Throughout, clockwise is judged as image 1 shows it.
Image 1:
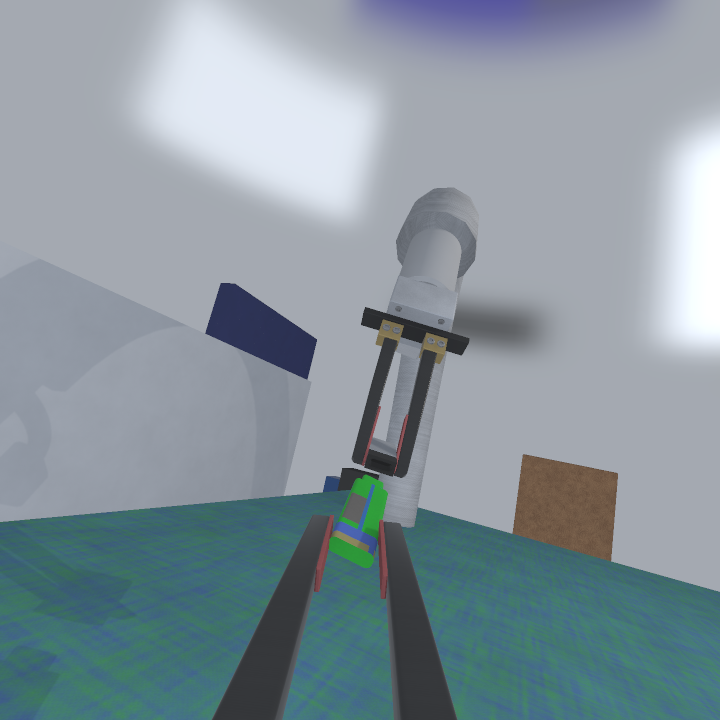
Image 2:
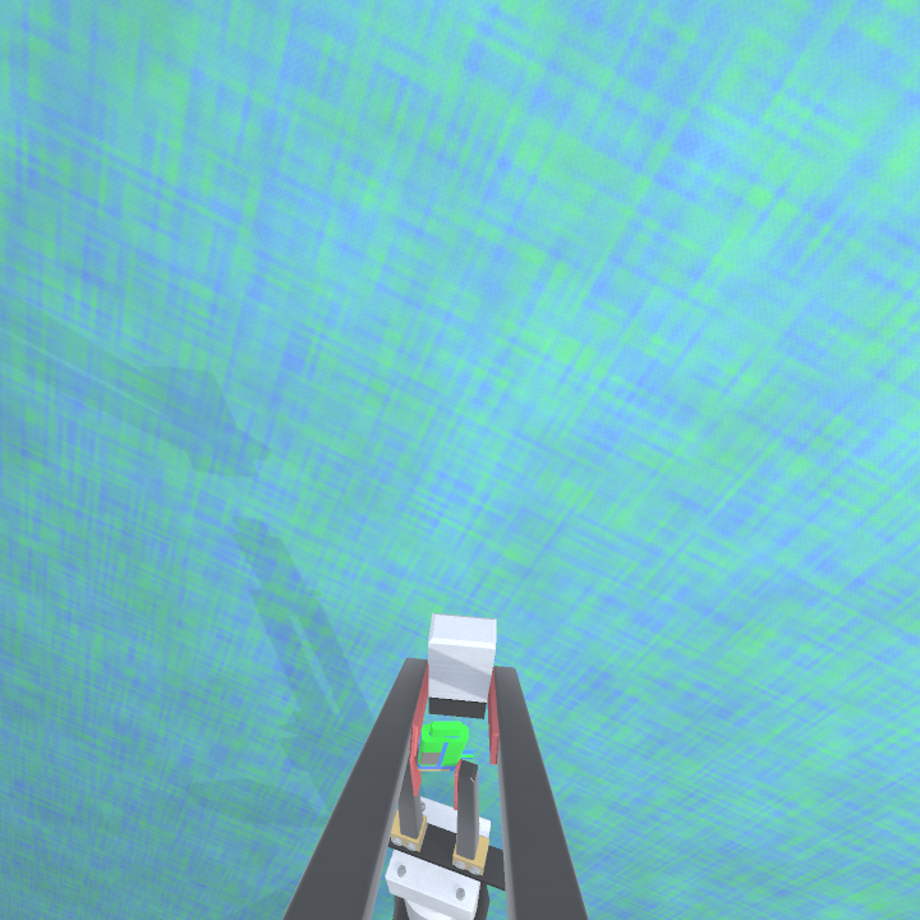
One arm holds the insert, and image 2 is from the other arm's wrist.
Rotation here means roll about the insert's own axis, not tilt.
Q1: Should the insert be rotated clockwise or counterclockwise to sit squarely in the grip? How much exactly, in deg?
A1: counterclockwise, 18°
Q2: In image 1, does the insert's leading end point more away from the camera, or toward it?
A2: away
